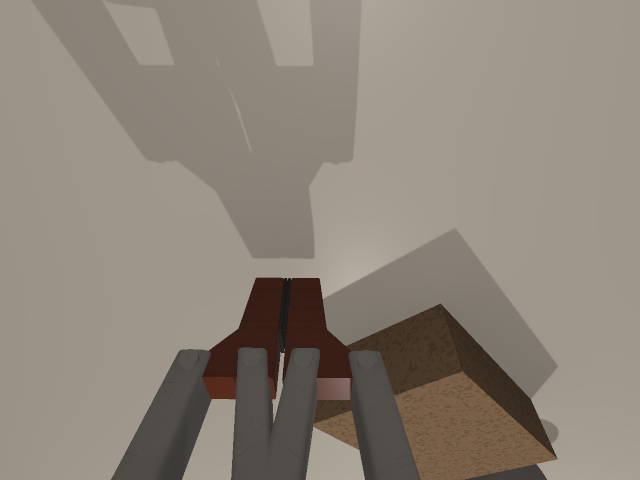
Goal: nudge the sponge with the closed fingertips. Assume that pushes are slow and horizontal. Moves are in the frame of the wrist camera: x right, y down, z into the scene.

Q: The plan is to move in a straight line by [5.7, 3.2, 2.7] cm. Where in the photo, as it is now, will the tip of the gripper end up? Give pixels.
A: [441, 362]

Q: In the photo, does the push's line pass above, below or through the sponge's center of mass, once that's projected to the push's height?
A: Above it

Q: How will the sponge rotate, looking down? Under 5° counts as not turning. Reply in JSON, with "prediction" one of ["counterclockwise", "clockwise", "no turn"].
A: {"prediction": "clockwise"}

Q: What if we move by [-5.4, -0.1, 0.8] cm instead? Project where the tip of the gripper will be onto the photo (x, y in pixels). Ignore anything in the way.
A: [132, 284]

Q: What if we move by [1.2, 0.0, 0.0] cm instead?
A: [327, 289]

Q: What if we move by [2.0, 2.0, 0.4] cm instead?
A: [349, 347]
